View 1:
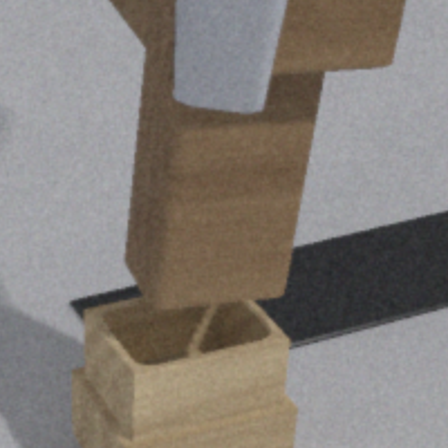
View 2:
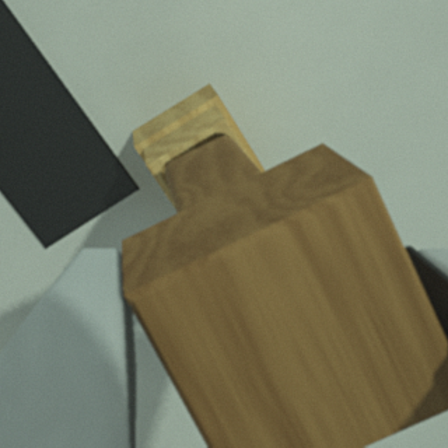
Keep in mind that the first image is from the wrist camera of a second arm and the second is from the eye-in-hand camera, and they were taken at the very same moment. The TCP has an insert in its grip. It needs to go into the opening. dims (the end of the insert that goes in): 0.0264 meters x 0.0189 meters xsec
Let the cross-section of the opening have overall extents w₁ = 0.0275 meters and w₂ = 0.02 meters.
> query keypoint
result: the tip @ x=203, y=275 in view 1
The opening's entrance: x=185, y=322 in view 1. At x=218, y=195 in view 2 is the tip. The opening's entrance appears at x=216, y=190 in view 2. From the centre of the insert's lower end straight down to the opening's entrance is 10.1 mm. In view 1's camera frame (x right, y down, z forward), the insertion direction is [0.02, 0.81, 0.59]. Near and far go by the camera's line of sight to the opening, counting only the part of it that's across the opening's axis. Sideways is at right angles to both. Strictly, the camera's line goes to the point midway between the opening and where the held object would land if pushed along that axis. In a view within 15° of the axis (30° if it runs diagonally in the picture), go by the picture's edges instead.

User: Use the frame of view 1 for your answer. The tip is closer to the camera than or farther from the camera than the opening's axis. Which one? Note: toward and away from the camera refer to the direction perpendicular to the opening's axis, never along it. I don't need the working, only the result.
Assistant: farther
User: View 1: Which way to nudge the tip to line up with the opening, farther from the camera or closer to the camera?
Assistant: closer
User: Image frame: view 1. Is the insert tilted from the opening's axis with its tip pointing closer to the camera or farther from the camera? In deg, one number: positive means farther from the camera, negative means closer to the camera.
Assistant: 1
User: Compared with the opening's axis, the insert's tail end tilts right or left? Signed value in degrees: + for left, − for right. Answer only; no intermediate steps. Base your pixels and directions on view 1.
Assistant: -4
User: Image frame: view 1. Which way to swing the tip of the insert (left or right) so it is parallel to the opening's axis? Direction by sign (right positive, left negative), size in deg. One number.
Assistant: 4
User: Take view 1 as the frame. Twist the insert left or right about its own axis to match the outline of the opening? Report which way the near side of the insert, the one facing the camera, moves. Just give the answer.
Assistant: right
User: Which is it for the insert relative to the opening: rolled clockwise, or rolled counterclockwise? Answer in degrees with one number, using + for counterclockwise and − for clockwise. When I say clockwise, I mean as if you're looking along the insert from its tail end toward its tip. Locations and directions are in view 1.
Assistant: -6
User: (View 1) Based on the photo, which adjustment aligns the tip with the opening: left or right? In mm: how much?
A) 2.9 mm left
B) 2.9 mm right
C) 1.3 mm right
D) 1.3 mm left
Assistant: A
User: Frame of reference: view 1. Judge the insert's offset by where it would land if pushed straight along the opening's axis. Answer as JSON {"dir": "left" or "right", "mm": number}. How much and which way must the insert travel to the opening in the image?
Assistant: {"dir": "left", "mm": 2.9}
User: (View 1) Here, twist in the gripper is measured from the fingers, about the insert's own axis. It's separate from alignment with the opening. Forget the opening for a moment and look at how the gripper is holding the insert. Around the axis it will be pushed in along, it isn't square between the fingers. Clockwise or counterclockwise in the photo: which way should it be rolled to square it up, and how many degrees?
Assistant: clockwise, 27 degrees
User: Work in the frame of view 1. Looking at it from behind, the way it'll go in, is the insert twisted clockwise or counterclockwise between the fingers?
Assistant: counterclockwise
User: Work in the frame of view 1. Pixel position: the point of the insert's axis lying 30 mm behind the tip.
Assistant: x=224, y=127
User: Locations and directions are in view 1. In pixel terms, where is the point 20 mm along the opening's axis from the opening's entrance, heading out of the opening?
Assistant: x=189, y=230
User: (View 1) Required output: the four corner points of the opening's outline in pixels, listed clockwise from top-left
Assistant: x=97, y=311, x=226, y=282, x=275, y=334, x=140, y=367
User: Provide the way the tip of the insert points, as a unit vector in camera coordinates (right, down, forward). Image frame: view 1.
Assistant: [-0.05, 0.80, 0.60]
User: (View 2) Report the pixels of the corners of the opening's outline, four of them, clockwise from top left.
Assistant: x=157, y=168, x=222, y=129, x=274, y=211, x=210, y=248
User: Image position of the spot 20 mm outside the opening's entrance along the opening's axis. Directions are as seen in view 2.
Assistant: x=230, y=222
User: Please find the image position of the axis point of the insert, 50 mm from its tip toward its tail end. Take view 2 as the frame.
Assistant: x=269, y=288
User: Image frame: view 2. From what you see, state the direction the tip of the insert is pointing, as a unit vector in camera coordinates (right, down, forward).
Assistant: [0.00, -0.18, 0.98]
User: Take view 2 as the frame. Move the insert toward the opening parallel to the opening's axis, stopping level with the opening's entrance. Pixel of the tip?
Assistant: x=211, y=180
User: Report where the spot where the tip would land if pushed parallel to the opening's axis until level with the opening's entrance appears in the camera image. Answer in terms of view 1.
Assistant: x=201, y=320
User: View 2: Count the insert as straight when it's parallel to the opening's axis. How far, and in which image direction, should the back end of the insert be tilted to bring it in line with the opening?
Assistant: 2° to the left
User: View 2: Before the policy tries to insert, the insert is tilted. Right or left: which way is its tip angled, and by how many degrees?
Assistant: Left, 2 degrees
